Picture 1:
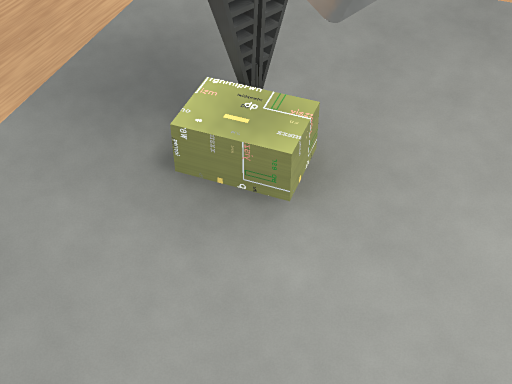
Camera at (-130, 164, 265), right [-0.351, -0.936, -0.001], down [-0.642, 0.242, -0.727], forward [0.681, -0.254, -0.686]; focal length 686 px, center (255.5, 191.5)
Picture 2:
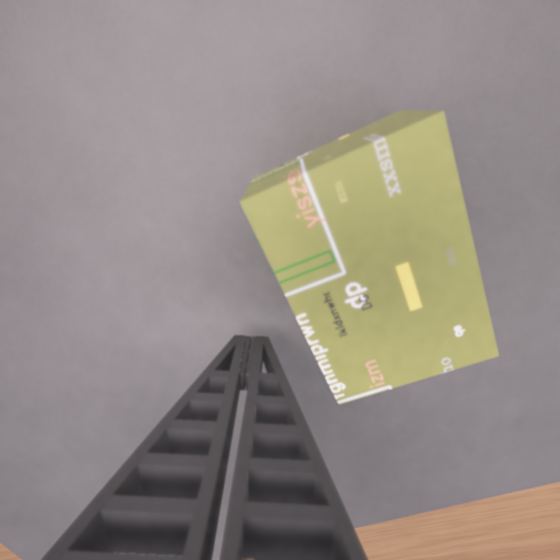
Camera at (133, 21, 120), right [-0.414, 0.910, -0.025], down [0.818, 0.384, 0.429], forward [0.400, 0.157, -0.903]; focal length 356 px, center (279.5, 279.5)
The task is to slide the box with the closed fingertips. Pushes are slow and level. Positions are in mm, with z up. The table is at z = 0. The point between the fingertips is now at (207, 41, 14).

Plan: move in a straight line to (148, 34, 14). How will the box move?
It slides, and turns clockwise by about 30° (seen from above).

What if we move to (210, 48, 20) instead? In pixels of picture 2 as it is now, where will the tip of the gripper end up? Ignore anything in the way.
(264, 366)
